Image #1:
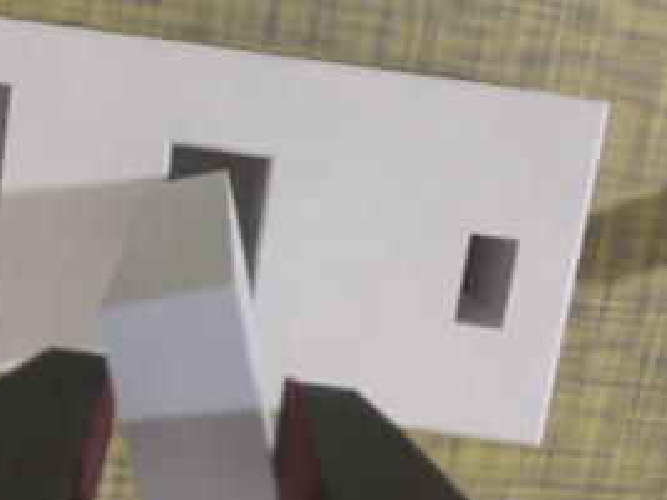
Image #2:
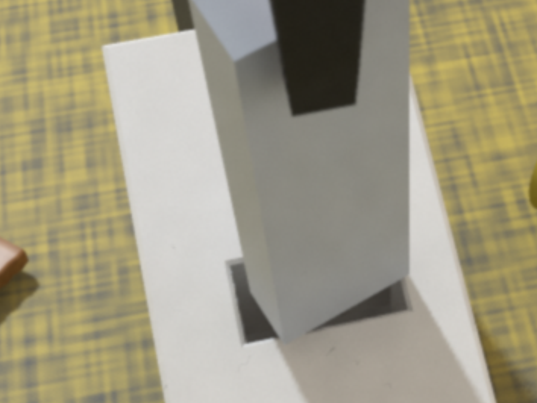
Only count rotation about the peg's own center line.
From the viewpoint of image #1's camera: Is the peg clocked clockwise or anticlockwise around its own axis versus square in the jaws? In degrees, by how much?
anticlockwise, 19 degrees

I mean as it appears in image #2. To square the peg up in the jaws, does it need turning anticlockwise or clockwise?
clockwise

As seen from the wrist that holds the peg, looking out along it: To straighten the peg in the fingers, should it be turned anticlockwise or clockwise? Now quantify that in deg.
clockwise, 19 degrees

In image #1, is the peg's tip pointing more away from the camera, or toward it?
away
